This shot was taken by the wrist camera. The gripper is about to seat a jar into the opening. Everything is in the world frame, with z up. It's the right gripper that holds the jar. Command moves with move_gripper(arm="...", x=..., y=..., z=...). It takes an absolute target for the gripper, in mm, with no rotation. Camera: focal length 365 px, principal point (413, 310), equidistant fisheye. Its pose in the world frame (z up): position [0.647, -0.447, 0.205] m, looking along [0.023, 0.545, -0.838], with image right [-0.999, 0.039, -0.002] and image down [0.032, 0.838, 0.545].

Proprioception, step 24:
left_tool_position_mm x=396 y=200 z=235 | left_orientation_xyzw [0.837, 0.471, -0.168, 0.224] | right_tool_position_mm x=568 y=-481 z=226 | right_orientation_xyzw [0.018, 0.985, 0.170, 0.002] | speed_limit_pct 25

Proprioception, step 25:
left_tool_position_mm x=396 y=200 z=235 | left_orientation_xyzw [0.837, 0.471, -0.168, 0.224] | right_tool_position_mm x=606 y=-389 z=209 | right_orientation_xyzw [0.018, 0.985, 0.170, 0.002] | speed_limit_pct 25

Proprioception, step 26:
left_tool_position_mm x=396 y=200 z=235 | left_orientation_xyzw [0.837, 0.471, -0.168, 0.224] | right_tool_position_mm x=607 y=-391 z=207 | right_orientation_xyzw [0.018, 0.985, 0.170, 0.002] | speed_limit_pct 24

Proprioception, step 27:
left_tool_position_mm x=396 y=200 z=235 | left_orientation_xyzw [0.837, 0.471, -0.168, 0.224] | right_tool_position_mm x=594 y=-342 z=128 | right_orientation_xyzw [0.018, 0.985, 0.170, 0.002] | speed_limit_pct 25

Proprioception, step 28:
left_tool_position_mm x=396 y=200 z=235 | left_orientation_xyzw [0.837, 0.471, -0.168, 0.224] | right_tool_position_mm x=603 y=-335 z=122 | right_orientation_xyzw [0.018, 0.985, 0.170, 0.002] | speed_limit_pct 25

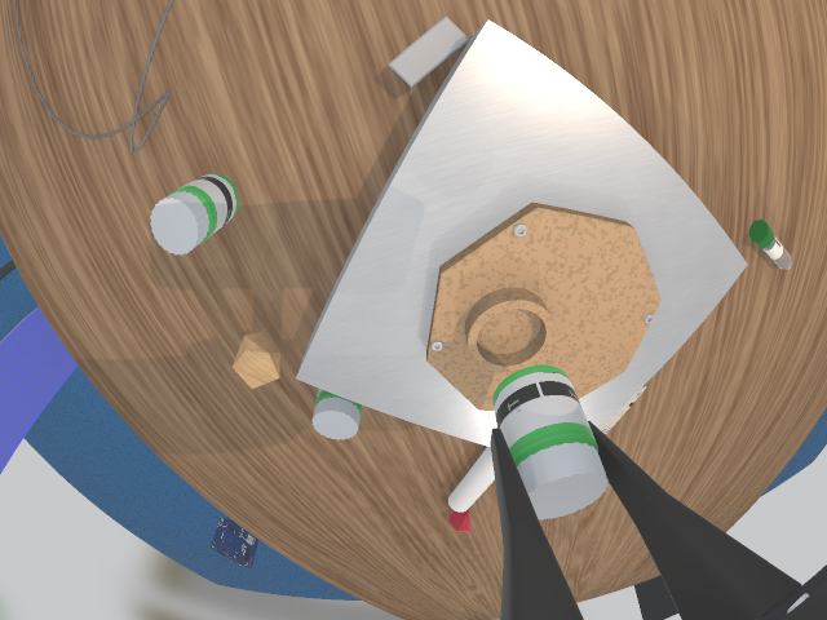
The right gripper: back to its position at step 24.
move_gripper(arm="right", x=568, y=-481, z=226)
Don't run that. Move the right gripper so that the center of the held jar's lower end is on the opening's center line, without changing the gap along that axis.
move_gripper(arm="right", x=603, y=-335, z=122)
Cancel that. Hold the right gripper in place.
move_gripper(arm="right", x=603, y=-335, z=122)
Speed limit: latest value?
25%
